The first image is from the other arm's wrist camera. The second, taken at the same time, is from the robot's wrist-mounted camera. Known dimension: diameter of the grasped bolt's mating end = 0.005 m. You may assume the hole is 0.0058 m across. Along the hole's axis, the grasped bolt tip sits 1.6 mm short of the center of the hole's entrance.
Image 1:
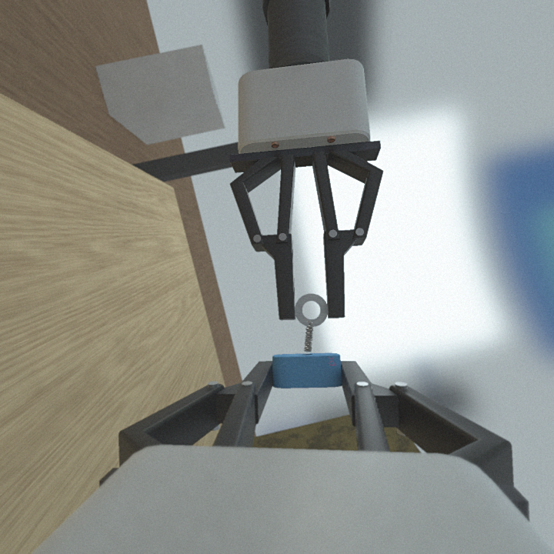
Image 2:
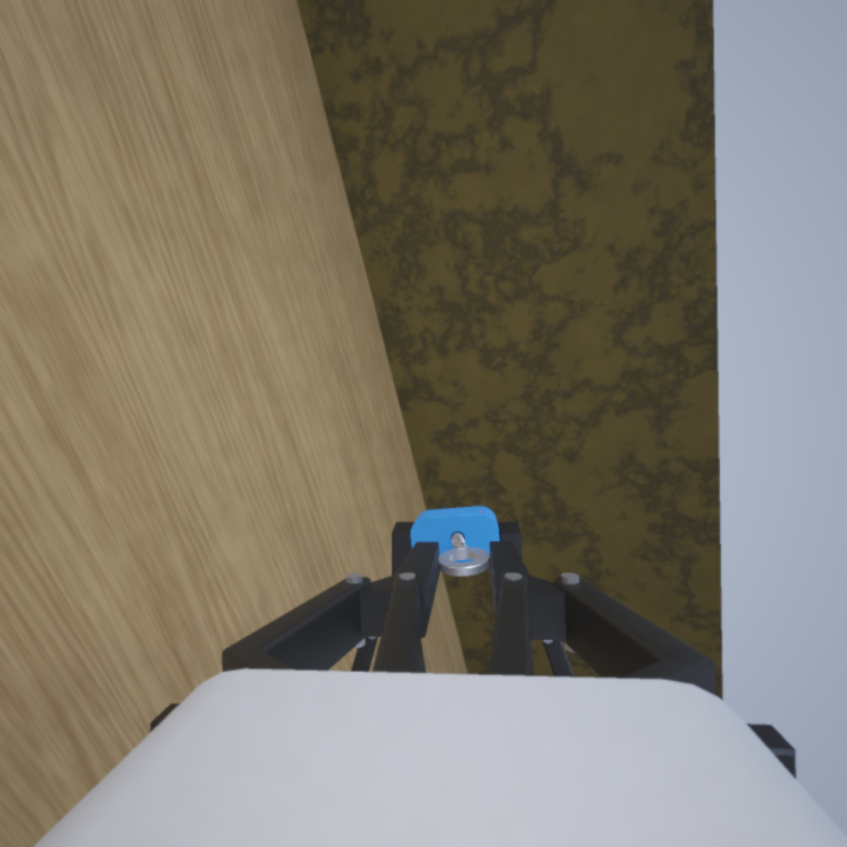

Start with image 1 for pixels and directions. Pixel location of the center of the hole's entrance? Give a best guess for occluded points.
[307, 354]
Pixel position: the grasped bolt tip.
[307, 351]
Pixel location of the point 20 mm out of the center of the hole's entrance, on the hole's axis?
[306, 319]
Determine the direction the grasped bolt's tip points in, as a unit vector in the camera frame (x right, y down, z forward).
[-0.10, 0.99, -0.10]
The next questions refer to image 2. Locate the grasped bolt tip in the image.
[457, 538]
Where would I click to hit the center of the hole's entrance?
[457, 537]
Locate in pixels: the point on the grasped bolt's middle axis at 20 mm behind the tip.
[463, 556]
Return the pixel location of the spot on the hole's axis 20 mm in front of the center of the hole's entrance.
[455, 551]
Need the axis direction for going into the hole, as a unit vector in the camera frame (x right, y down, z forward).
[0.11, -0.01, 0.99]
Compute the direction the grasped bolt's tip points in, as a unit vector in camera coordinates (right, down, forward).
[-0.03, -0.09, 1.00]
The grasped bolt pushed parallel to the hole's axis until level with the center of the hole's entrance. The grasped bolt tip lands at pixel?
[457, 537]
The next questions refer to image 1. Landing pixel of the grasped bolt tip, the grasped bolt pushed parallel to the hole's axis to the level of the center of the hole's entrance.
[307, 354]
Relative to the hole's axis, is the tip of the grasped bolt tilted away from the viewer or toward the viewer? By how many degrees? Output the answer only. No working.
5° away
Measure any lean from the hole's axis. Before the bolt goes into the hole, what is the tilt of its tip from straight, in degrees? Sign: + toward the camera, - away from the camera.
-5°
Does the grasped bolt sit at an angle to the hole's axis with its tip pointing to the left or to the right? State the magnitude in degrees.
8° left
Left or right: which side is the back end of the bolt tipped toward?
Right
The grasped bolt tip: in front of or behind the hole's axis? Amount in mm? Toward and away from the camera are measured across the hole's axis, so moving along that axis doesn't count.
0 mm
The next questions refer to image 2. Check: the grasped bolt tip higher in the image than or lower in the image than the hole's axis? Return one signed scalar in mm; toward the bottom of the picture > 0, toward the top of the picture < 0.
0
